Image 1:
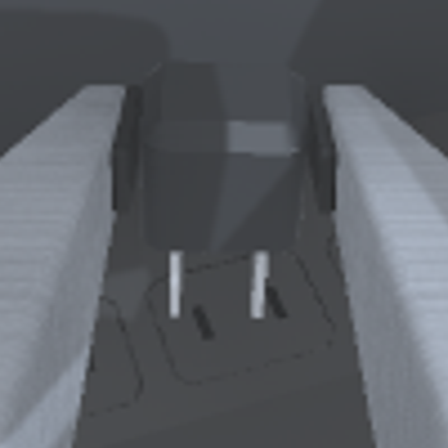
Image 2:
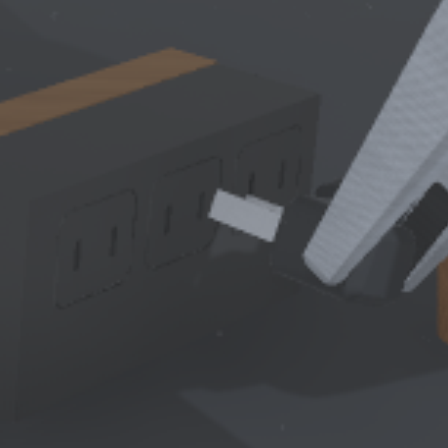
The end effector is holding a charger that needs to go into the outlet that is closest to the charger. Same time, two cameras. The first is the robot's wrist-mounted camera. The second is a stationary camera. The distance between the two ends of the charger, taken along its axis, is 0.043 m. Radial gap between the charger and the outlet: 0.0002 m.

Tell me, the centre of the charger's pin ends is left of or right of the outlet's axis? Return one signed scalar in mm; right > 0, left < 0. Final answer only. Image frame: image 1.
-3.8

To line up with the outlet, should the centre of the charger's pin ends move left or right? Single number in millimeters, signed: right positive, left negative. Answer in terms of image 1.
+3.8

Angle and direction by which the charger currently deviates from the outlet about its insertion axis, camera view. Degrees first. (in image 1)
18.9° clockwise

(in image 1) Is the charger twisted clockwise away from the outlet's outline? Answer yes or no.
Yes

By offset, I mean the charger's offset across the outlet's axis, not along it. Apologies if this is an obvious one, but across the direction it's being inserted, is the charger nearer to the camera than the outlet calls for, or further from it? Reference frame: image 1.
nearer

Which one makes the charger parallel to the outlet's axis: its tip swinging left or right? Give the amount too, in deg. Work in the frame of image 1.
Right, 1.1°

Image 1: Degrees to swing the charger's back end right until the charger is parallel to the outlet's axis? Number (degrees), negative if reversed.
-1.1
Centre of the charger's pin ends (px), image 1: [215, 303]
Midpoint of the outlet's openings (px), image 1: [239, 312]
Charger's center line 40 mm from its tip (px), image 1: [225, 107]
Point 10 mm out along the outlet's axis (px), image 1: [241, 274]
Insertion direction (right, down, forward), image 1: [-0.02, 0.72, 0.70]
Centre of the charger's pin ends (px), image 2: [228, 205]
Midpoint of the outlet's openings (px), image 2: [184, 212]
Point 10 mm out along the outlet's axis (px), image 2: [221, 225]
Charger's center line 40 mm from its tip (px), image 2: [379, 265]
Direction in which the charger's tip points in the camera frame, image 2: [-0.72, -0.31, 0.62]
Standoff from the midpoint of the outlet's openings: 8.1 mm
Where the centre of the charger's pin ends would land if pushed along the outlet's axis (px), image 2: [199, 195]
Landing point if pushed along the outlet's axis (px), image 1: [215, 333]

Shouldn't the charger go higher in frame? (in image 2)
No

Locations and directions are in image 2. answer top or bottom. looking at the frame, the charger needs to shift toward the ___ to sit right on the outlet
bottom
